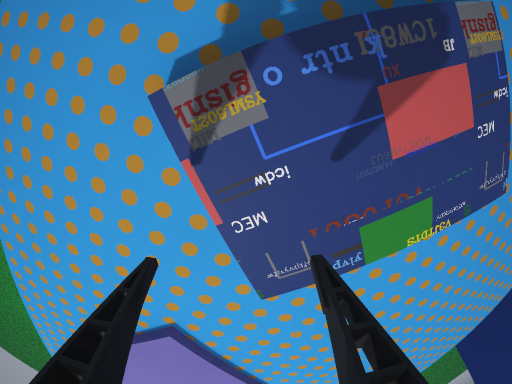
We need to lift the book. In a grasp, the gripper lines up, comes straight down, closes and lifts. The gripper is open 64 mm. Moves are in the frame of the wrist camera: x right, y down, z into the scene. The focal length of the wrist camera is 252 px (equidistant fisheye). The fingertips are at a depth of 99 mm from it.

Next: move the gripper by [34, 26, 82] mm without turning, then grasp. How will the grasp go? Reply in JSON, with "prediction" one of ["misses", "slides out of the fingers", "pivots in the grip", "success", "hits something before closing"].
{"prediction": "slides out of the fingers"}

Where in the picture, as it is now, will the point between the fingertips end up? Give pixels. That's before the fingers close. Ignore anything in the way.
[287, 265]

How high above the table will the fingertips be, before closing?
4 mm

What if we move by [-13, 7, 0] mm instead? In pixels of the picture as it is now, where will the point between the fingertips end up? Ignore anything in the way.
[200, 278]

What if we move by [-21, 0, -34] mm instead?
[149, 290]
